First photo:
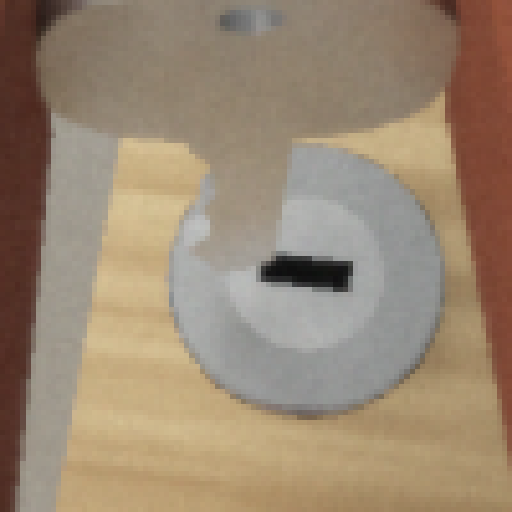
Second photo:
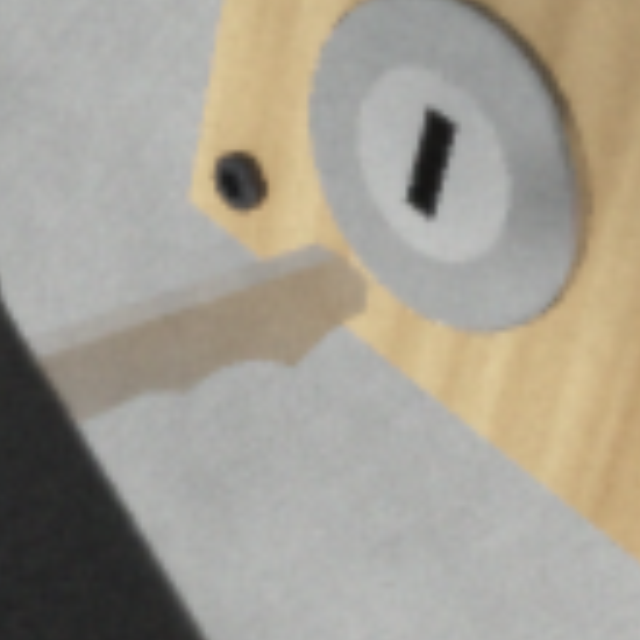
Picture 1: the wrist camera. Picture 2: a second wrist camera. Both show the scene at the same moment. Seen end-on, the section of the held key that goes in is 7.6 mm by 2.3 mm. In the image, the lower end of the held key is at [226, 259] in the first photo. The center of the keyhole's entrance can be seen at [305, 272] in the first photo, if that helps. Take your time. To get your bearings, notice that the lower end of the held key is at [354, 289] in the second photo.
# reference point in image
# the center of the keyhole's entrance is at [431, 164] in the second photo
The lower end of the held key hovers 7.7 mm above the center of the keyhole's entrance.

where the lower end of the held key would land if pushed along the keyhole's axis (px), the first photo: [231, 290]
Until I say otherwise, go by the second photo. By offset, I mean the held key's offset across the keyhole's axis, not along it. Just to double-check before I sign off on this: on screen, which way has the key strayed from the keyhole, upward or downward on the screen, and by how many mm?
Downward, 5.9 mm
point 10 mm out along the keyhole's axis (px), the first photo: [301, 229]
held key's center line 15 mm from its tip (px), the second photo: [190, 346]
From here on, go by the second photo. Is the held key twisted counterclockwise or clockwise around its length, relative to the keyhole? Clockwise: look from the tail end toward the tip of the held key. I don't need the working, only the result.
counterclockwise
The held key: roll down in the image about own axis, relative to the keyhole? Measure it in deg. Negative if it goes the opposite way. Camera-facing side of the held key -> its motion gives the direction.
-10
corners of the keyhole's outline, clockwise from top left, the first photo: [261, 251], [353, 262], [350, 292], [257, 281]
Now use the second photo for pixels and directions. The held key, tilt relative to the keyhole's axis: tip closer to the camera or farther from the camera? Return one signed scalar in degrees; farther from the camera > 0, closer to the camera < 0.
6
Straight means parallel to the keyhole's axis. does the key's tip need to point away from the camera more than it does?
no
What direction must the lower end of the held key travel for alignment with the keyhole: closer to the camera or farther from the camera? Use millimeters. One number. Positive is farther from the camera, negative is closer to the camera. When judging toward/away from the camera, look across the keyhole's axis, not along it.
-2.9
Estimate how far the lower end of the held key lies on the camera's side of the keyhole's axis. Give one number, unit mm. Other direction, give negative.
-2.9
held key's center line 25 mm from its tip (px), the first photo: [235, 157]
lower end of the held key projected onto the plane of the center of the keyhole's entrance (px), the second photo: [439, 255]
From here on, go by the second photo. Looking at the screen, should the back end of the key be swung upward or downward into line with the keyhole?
downward
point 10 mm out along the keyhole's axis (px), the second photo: [318, 205]
